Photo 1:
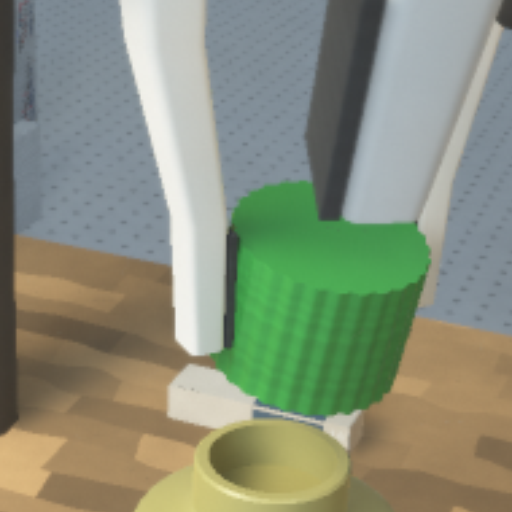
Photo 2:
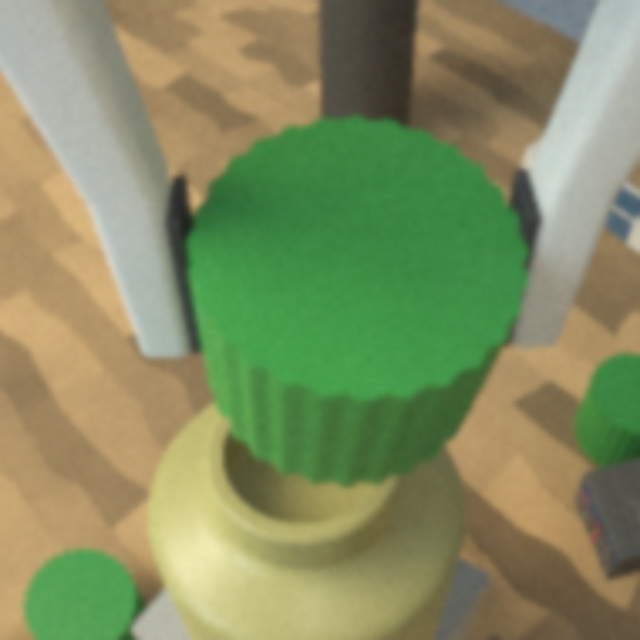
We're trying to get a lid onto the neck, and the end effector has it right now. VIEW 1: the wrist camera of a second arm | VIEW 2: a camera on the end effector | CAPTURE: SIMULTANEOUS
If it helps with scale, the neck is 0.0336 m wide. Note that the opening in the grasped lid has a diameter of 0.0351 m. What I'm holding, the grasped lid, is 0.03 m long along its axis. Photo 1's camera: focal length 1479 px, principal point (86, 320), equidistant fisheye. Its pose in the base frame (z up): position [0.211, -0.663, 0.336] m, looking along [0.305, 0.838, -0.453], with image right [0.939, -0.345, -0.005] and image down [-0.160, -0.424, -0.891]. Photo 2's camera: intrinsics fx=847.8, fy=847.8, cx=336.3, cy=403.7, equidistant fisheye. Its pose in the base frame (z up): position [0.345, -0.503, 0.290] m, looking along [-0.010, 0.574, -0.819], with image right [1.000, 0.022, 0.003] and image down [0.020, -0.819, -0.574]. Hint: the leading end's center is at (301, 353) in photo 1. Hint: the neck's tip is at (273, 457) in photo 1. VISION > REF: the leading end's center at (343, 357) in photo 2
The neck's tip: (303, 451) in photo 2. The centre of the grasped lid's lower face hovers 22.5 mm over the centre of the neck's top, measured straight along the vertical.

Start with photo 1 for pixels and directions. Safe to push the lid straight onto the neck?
No. Swing the lid's top 8 degrees left and 8 degrees to the far side, pivoting on its leading end. Move the lid 0.004 m left and 0.005 m to the near side. Then slide it straight on.
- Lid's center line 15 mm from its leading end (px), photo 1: (316, 295)
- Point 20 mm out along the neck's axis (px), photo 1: (278, 374)
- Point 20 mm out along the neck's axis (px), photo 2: (299, 379)
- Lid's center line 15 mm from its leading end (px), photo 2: (351, 305)
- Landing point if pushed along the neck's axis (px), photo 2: (342, 439)
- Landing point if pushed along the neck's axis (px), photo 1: (295, 445)

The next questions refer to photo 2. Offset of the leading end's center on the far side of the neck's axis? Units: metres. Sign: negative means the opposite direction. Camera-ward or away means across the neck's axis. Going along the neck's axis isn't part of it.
0.002

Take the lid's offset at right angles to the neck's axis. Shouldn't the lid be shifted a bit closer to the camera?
Yes
